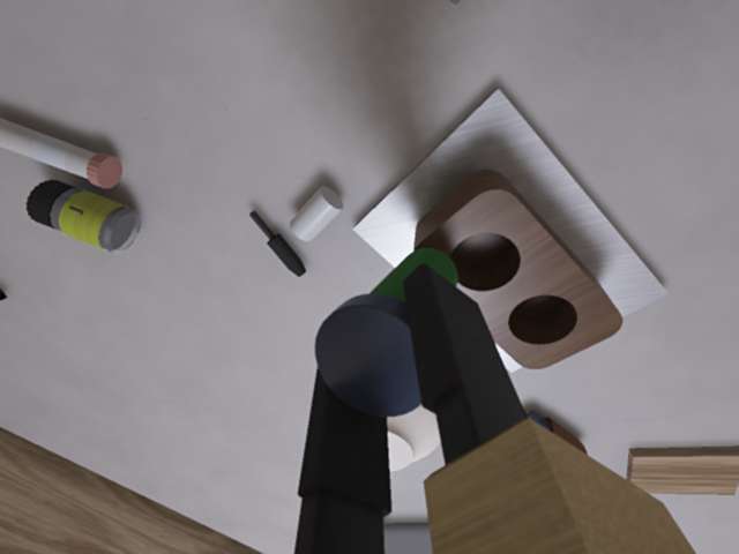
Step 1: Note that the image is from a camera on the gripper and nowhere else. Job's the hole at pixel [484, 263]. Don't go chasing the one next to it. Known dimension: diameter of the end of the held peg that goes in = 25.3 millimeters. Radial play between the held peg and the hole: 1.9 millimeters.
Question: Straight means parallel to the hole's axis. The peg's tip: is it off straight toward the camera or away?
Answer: Away, by 14.9°.

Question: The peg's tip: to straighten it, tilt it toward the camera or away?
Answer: Toward, by 14.9°.

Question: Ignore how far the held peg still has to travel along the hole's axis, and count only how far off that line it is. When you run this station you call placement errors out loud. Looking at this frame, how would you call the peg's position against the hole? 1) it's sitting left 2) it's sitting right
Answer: 1

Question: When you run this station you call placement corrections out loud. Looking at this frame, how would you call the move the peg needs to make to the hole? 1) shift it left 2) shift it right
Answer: 2

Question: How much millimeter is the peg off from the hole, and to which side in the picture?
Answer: 23 mm to the left

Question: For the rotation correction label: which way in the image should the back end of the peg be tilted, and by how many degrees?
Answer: Right, 9.0°
